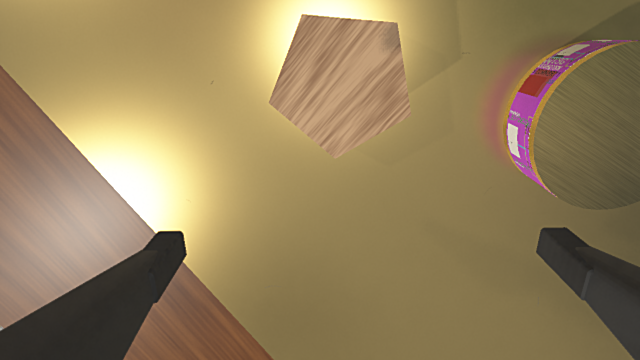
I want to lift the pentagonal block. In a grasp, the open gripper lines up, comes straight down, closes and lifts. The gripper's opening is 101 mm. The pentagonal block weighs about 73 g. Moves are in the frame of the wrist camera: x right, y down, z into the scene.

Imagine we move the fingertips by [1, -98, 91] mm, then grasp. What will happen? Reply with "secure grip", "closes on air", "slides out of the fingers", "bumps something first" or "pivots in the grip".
secure grip

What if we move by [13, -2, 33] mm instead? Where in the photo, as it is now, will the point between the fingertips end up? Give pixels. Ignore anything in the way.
[385, 222]

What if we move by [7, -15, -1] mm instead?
[383, 190]

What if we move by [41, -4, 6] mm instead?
[492, 226]

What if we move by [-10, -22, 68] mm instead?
[324, 171]

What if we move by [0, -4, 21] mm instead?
[353, 219]

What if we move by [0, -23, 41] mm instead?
[349, 167]

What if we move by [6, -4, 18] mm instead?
[372, 222]

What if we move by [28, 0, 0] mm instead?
[457, 241]
